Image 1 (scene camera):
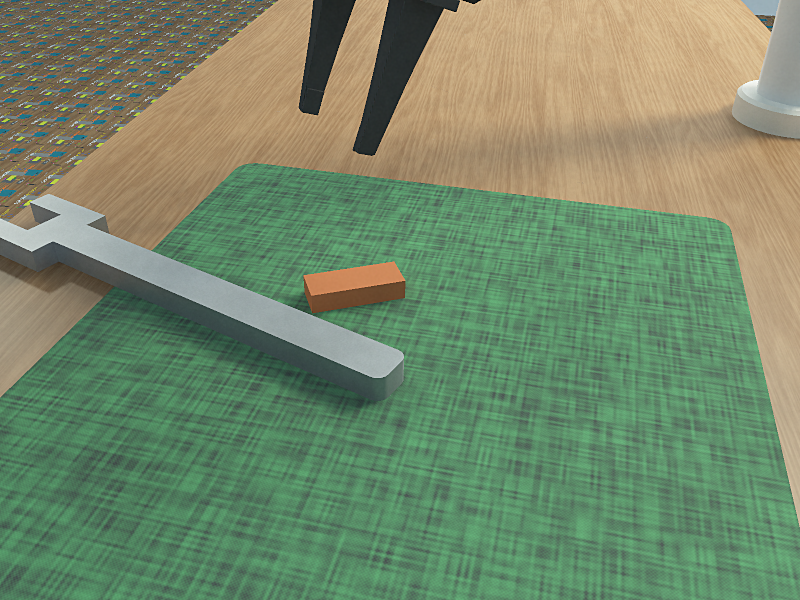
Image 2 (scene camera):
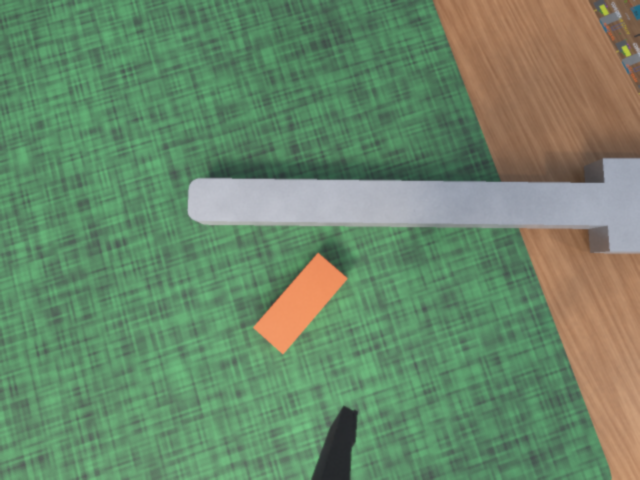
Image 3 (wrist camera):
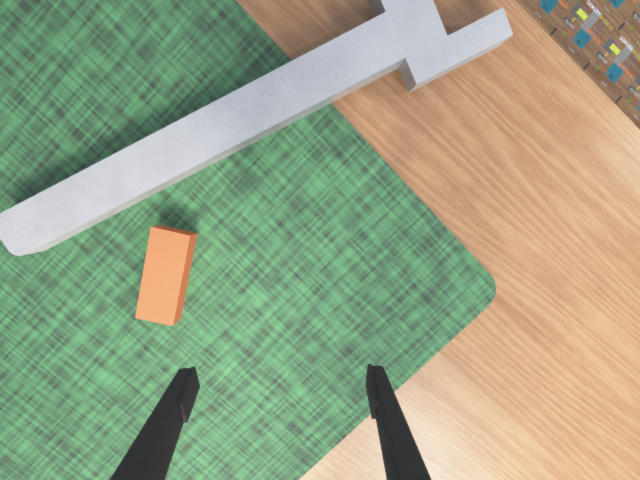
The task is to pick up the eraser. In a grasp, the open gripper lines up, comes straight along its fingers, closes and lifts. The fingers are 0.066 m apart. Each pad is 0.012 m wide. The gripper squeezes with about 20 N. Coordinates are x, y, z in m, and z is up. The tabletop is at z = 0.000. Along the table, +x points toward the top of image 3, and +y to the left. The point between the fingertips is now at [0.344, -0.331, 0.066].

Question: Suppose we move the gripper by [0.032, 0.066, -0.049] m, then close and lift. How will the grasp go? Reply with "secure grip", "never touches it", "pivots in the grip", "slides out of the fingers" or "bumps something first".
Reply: never touches it

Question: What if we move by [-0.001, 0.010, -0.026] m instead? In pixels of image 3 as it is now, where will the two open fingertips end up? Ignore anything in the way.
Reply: [195, 346] and [335, 345]

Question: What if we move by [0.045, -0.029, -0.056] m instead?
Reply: [283, 241] and [402, 241]
